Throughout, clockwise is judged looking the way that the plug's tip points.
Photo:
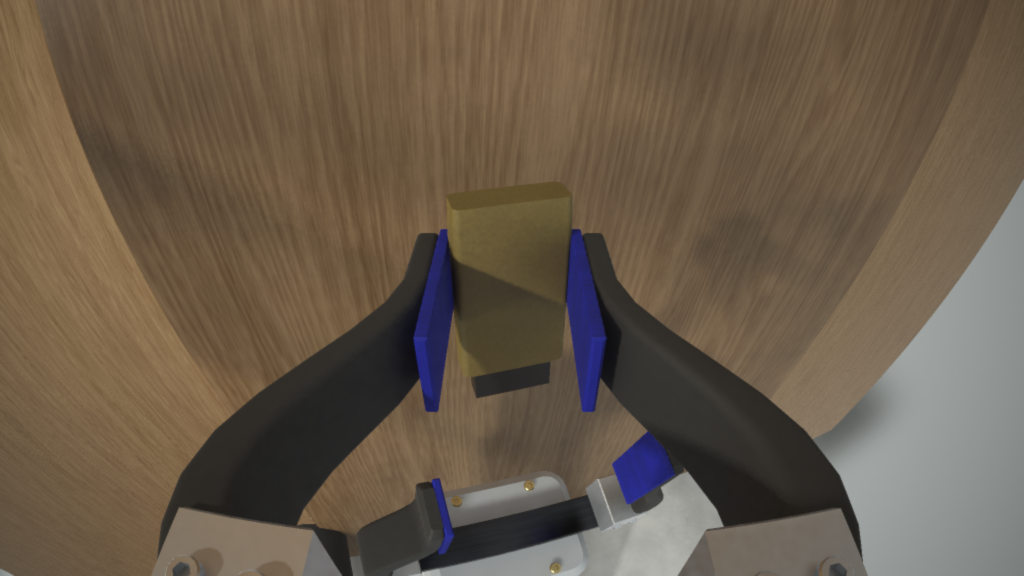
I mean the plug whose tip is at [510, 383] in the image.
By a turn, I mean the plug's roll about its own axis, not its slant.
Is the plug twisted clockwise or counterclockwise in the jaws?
Counterclockwise
